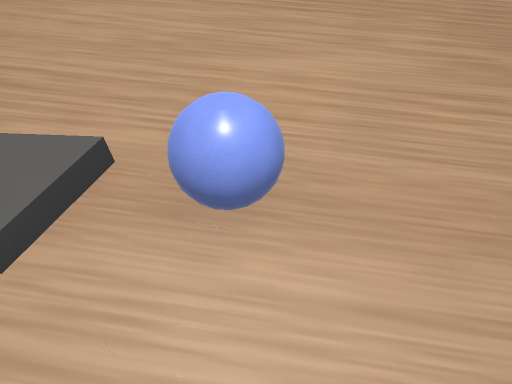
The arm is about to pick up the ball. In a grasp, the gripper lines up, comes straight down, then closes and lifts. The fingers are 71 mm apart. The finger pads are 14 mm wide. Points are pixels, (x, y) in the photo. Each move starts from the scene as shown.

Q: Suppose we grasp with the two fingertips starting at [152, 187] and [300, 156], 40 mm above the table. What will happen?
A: It slips out of the fingers as they lift.

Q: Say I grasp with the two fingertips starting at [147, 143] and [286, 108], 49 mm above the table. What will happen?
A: It slips out of the fingers as they lift.
